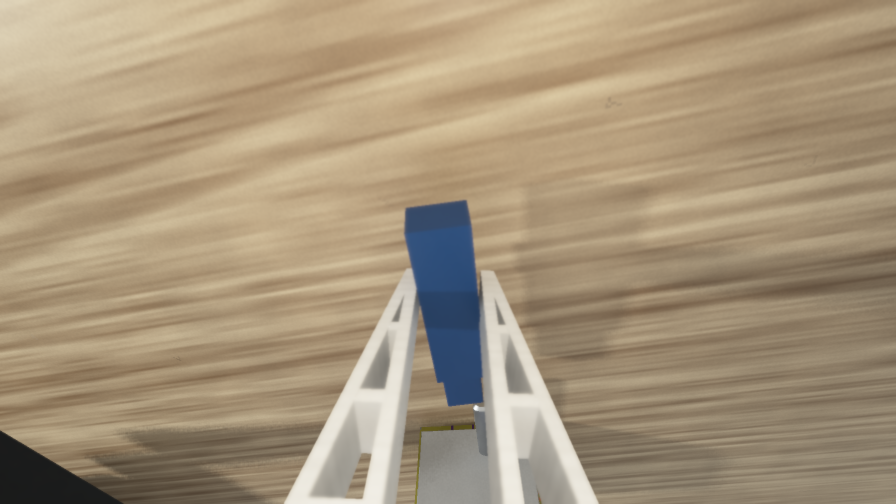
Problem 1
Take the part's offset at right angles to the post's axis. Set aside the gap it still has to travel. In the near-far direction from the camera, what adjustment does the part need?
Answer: Move it farther from the camera.
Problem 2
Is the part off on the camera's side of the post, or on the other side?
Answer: the camera's side
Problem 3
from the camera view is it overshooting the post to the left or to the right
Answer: to the left
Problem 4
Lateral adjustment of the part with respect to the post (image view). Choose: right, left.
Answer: Right
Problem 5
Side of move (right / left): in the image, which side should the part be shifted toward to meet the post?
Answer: Right
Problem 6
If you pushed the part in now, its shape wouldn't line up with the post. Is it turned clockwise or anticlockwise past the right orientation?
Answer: It's turned anticlockwise past it.
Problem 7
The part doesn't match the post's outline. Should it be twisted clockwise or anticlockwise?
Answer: clockwise
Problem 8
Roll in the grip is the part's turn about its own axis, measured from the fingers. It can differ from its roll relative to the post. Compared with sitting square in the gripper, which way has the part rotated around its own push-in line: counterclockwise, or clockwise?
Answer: It has rotated counterclockwise, by 4.7 degrees.
